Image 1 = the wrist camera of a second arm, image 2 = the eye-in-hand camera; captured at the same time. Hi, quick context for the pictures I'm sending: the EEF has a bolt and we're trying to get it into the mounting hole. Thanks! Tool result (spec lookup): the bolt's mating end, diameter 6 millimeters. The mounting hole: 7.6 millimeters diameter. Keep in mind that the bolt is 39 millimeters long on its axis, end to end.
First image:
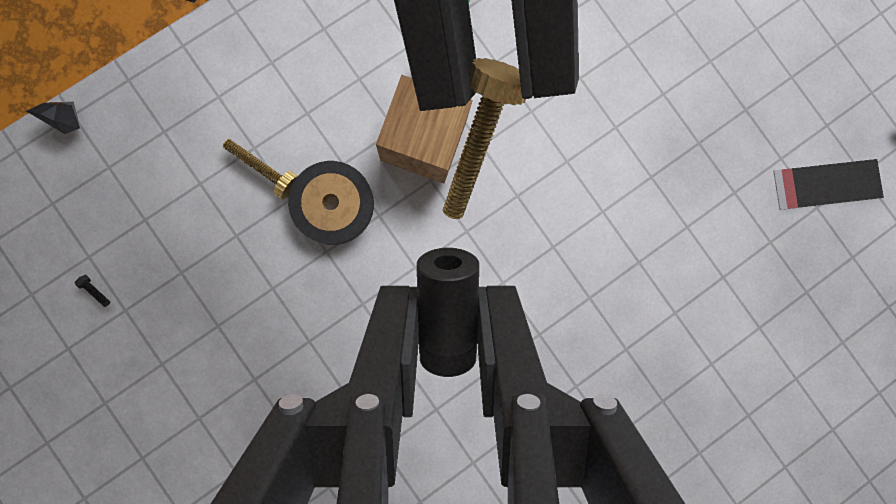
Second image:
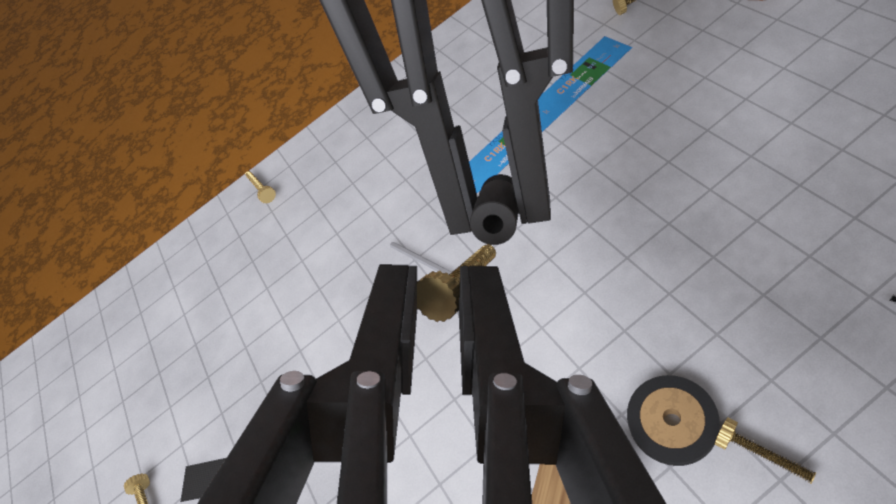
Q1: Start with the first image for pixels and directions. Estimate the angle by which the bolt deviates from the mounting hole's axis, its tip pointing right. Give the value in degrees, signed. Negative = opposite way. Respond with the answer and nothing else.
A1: -16
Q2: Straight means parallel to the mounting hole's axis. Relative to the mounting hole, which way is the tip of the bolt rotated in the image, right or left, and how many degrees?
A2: Left, 16 degrees
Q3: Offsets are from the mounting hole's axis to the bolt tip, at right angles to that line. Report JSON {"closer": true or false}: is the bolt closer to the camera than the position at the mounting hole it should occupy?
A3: {"closer": false}
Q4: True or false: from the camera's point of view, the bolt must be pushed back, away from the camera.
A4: False
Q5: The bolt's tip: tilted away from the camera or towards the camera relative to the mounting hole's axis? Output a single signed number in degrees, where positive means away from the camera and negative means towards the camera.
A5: +6
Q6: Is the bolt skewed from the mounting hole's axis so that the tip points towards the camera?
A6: no
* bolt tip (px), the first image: (452, 213)
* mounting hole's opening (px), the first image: (447, 262)
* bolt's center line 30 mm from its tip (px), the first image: (489, 109)
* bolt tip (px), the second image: (488, 251)
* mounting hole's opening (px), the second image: (492, 224)
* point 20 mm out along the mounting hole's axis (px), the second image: (486, 247)
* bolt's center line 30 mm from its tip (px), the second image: (449, 286)
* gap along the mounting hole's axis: 12.0 mm
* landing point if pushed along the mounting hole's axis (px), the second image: (492, 237)
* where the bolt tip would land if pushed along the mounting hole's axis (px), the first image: (452, 252)
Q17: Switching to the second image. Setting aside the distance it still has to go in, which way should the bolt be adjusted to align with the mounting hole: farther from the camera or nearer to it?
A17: Nearer
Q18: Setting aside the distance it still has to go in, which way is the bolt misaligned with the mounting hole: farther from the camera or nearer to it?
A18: Farther
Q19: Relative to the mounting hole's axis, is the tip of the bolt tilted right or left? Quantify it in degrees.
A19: right, 17°
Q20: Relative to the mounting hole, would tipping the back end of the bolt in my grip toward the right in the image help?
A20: Yes
